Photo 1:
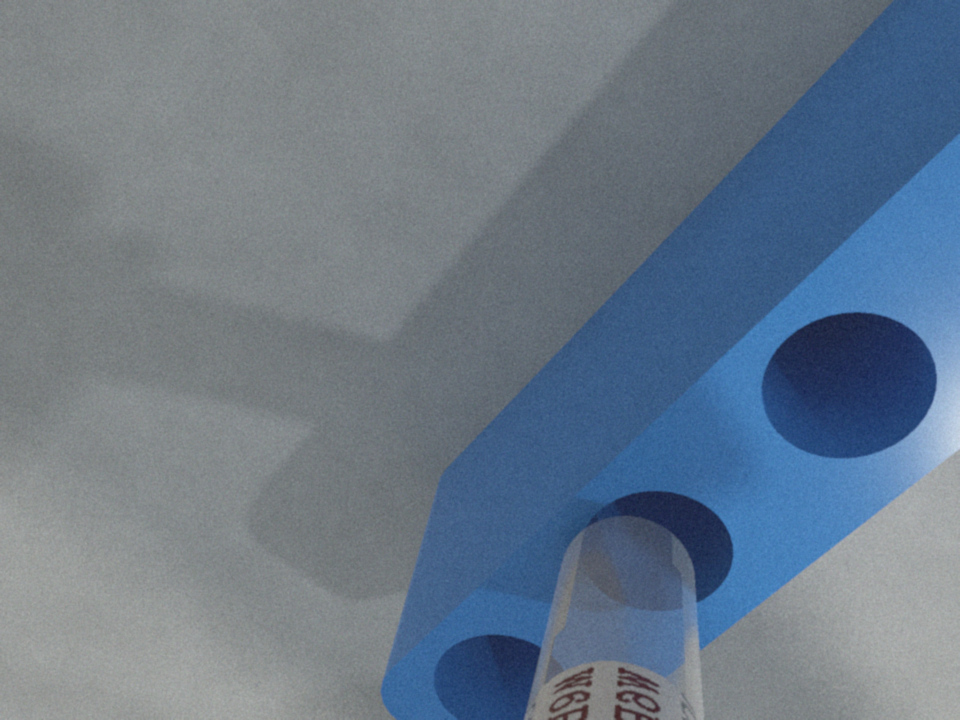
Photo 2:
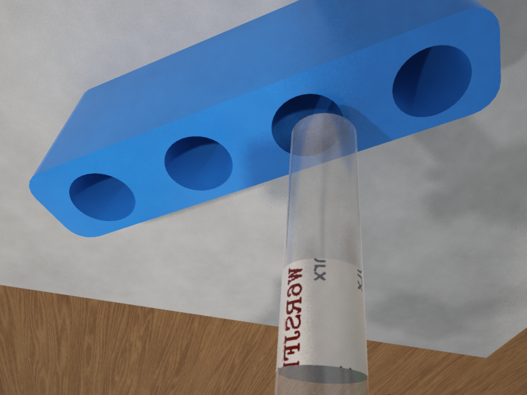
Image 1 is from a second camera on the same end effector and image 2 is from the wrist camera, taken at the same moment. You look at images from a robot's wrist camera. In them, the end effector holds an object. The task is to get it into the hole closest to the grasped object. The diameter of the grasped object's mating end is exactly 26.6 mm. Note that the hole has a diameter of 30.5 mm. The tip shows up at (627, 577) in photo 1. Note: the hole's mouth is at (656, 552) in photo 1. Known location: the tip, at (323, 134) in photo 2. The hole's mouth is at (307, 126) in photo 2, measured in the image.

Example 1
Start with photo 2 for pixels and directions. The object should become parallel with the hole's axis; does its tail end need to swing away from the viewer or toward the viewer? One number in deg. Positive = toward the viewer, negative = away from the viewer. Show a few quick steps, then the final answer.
If it were straight, the object would be seen about 34° from end-on
It's seen about 48° from end-on
Its tail end leans 48 - 34 = 14° away from the viewer, so its tip points toward the viewer
Answer: 14

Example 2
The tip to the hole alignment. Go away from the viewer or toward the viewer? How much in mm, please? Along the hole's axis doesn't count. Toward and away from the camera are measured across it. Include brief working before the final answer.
Photo 2: tip at (323, 134), hole at (307, 126)
Photo 1: tip at (627, 577), hole at (656, 552)
Let g be the gap along the axis, d the offset away from photo 2's camera, and s the offset to the right in photo 2
s ≈ 5.9 mm
In photo 2 it looks 4.4 mm out along the axis: 0.54 g + 0.84 d - 0.03 s = 4.4
In photo 1 it looks 4.9 mm out along the axis: 0.62 g - 0.59 d + 0.51 s = 4.9
Solving: g = 5.1 mm, d = 2.2 mm
Answer: toward, 2.2 mm

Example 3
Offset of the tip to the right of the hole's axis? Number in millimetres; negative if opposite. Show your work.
Tip at (323, 134), hole at (307, 126)
Gap along the axis ≈ 5.1 mm
Pushed straight in, it lands at (322, 127)
Its miss has a component of 14.1 px to the right
Scale that way ≈ 2.39 px/mm
Offset = 14.1 / 2.39 = 5.9 mm
Answer: 5.9
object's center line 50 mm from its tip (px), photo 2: (322, 242)
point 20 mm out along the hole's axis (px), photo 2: (313, 154)
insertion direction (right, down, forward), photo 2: [-0.03, -0.66, 0.75]
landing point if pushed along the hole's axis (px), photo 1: (627, 561)
